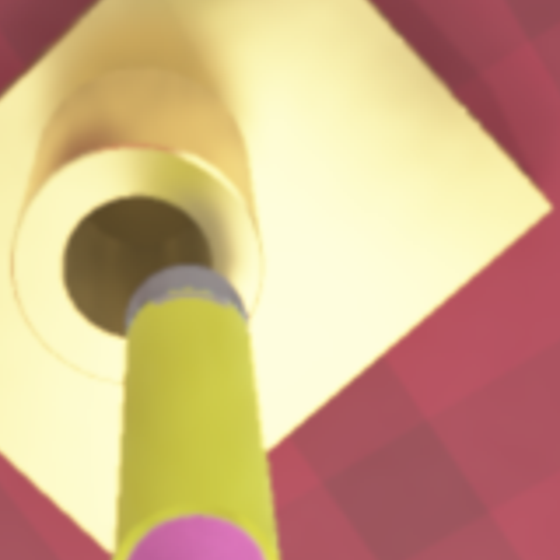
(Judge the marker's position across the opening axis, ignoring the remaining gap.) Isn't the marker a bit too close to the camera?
No

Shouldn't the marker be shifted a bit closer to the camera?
Yes

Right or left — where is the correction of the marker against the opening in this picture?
Left
